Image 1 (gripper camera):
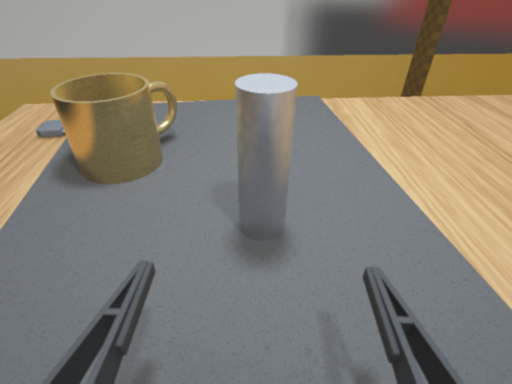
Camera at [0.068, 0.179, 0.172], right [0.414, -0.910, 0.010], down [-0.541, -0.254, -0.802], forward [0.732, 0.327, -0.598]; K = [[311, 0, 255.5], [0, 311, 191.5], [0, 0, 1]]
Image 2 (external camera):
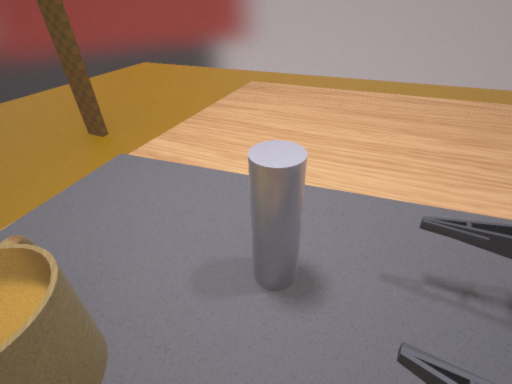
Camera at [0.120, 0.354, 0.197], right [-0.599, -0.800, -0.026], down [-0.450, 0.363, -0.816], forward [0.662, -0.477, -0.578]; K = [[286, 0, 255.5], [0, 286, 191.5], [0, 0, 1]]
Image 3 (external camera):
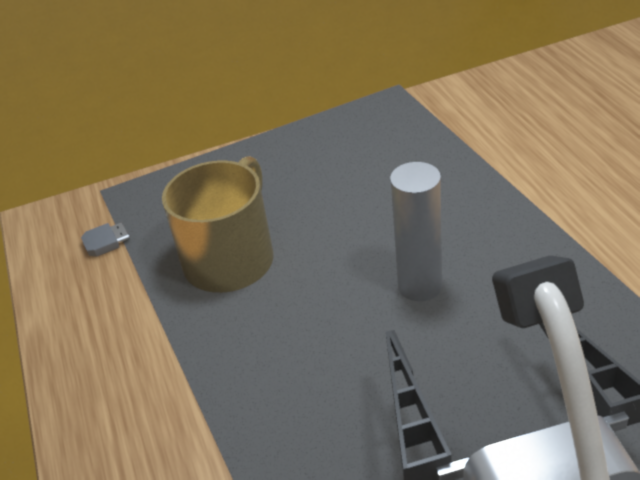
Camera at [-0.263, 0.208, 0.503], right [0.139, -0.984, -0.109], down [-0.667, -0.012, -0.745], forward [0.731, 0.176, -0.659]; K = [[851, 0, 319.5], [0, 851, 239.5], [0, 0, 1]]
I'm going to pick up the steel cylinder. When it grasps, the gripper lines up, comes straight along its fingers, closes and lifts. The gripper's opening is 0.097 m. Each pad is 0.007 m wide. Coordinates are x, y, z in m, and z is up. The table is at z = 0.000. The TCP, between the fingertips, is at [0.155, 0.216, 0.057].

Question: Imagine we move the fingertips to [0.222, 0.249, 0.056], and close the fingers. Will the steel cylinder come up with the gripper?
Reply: No.

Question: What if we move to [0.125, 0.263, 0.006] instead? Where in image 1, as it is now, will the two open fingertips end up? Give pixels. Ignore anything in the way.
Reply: [64, 339] and [244, 345]

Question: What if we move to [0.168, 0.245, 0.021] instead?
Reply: [141, 274] and [304, 279]
